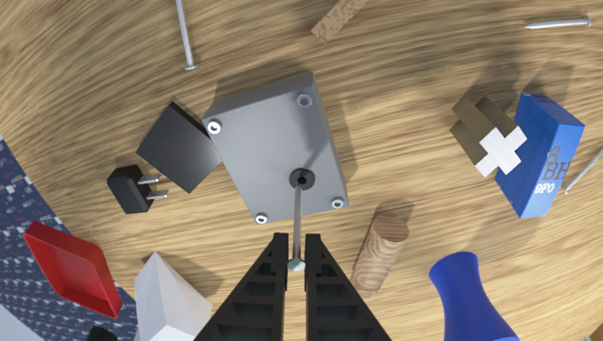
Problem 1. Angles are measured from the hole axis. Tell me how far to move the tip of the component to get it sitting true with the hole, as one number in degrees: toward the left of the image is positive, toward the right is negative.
-2°

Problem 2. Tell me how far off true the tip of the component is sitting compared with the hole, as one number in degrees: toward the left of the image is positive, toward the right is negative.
2°

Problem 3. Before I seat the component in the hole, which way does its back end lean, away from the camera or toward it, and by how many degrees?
Away from the camera, by 2 degrees.

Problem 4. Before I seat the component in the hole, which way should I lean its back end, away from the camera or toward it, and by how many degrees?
Toward the camera, by 2 degrees.

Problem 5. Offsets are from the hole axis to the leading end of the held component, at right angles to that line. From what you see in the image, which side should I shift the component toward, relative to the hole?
The right

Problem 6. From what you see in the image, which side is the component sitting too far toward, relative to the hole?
The left
